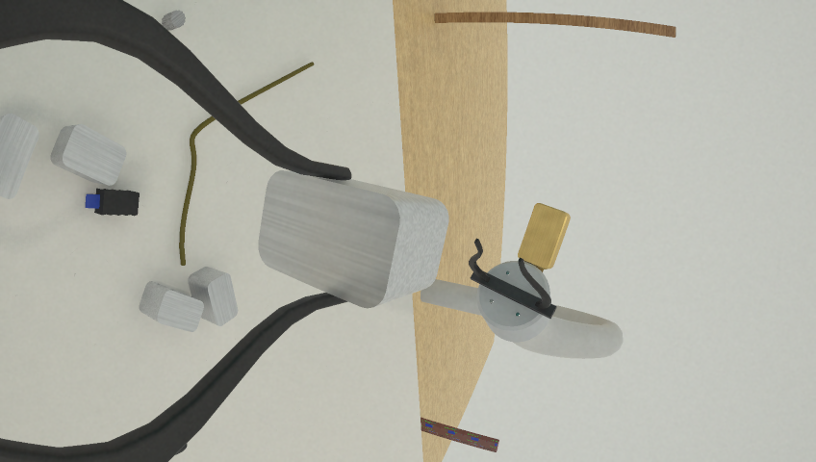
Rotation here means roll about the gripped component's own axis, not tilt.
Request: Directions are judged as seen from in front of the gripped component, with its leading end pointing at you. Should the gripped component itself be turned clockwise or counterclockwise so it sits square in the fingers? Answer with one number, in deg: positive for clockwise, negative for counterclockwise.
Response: 16

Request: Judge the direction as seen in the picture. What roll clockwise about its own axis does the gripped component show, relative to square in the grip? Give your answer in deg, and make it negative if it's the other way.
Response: 16
